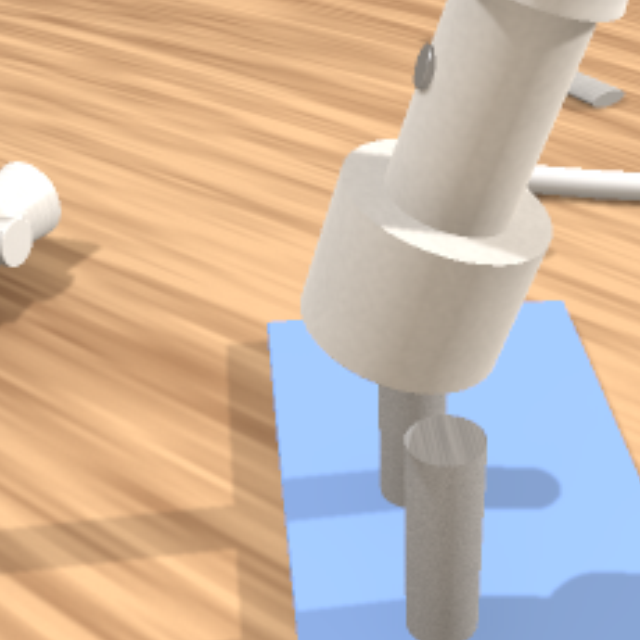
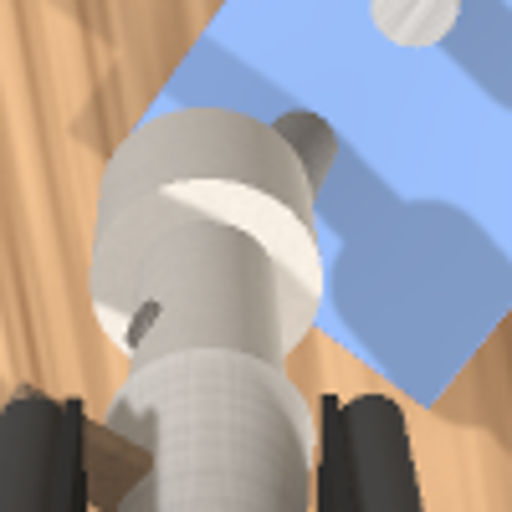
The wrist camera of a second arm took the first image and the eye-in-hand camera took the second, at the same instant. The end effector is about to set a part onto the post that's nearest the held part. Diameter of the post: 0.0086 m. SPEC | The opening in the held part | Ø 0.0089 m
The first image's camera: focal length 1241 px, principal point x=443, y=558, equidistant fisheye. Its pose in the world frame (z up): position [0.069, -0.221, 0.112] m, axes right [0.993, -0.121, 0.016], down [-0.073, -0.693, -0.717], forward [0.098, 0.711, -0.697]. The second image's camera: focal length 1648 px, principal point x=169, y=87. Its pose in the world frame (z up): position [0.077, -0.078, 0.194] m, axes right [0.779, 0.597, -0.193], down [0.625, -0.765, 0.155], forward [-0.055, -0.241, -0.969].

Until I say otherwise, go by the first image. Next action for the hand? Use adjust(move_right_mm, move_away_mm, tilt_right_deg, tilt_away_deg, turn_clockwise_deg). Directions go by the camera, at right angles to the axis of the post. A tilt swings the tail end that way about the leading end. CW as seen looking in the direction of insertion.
adjust(4.7, 1.0, -17, 3, 0)

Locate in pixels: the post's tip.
x=446, y=440

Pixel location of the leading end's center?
x=399, y=327

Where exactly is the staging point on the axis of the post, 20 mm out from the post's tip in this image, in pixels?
x=449, y=274

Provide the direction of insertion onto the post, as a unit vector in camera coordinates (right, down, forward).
[-0.02, 0.72, 0.70]

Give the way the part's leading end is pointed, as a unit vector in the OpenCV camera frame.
[-0.31, 0.65, 0.70]

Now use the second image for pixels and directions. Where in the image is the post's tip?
x=269, y=196

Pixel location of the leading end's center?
x=204, y=202

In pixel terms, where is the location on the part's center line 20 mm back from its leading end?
x=206, y=313

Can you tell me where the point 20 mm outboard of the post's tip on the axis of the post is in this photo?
x=239, y=245

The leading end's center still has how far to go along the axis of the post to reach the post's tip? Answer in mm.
14.7 mm

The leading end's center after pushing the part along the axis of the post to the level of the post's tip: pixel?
x=229, y=170

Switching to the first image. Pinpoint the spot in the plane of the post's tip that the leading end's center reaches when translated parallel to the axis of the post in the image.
x=400, y=445

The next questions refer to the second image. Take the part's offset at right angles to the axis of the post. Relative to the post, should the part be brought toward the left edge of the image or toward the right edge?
It should be brought toward the right edge.
